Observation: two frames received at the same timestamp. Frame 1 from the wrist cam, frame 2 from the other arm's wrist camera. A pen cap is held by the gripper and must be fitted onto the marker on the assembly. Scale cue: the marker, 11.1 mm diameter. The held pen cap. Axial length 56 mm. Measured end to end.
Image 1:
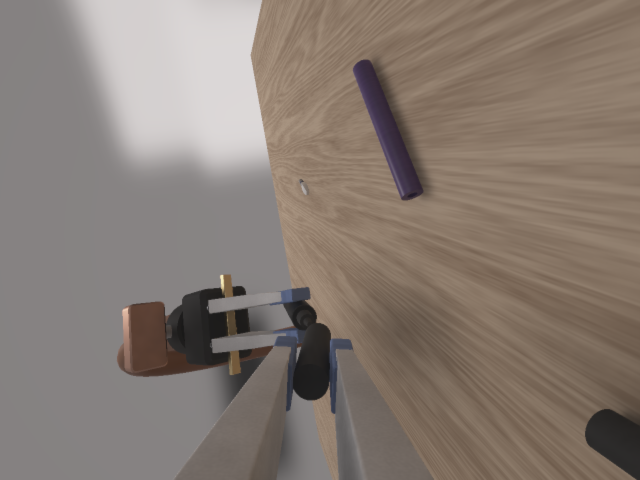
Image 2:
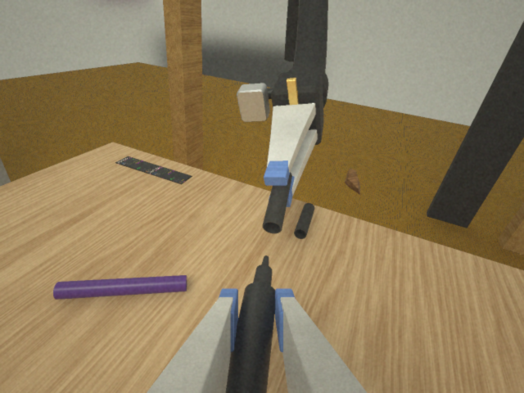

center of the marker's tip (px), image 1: (309, 324)
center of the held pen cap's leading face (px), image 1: (318, 335)
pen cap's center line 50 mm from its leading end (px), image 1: (311, 375)
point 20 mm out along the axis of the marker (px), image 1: (314, 331)
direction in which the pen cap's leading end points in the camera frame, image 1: [0.07, -0.03, 1.00]
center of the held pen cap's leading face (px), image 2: (272, 228)
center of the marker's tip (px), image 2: (266, 257)
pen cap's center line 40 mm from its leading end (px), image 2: (280, 189)
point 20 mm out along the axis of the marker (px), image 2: (269, 236)
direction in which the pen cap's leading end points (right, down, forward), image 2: [-0.21, 0.71, -0.67]
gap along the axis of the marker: 29.3 mm
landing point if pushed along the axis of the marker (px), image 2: (267, 257)
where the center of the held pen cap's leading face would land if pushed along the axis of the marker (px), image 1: (310, 325)
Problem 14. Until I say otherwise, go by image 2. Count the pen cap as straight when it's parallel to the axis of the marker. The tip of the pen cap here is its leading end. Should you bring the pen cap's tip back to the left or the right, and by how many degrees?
The right, 3.0°
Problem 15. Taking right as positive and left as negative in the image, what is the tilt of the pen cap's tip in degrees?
-3.0°
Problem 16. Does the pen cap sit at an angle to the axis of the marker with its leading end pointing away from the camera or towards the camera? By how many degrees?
away, 13.6°
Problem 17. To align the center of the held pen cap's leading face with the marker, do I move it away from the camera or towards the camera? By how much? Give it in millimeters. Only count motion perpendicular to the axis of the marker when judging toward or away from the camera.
towards, 0.2 mm
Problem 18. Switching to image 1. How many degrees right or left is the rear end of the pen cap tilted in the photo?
12.6° left.
